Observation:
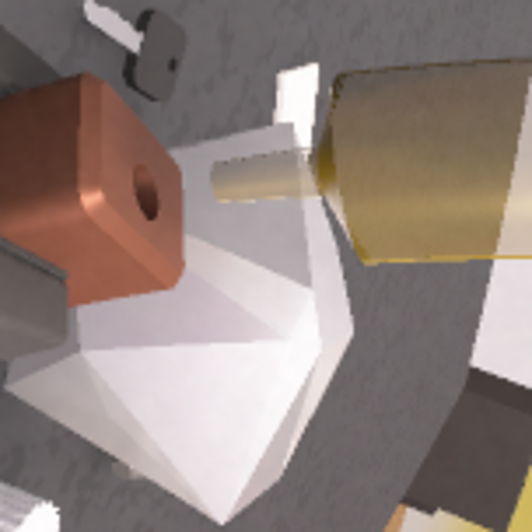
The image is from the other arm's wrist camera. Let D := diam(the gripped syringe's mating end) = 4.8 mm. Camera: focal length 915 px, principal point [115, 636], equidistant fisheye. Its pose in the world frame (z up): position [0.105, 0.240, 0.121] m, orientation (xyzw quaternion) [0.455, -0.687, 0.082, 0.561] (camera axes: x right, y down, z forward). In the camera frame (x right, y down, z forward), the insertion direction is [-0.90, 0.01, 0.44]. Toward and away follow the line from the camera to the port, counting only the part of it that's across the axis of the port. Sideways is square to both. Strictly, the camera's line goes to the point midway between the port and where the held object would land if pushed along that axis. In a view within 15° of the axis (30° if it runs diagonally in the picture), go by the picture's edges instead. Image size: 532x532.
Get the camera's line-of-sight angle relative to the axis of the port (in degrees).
69°

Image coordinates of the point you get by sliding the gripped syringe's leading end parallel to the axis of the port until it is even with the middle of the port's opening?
[135, 199]

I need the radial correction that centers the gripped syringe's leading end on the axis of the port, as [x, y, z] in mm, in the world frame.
[-0.1, -3.2, -0.7]

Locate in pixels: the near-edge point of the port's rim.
[135, 194]

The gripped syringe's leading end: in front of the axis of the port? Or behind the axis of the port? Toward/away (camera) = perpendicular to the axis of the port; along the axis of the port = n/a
In front

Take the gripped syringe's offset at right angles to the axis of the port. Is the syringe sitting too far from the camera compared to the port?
No

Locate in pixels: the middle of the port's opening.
[146, 192]

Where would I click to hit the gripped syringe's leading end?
[218, 183]

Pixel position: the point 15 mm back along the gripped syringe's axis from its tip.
[376, 166]

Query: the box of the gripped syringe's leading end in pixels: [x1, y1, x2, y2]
[210, 163, 225, 202]

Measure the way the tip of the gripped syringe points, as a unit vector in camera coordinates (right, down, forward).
[-0.89, -0.06, 0.45]

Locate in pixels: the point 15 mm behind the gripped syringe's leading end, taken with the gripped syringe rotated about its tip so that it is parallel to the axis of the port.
[376, 157]

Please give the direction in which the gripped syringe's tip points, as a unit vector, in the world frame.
[-0.31, 0.16, -0.94]

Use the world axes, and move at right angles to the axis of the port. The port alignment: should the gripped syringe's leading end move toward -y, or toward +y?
-y

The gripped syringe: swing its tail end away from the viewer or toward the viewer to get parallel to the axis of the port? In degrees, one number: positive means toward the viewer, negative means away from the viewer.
-3

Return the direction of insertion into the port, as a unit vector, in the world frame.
[-0.35, 0.21, -0.91]

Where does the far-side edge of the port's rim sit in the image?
[156, 190]

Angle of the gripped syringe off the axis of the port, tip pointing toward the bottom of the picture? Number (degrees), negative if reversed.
-3

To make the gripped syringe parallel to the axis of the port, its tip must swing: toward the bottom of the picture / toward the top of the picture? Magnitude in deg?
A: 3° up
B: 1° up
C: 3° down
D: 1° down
C
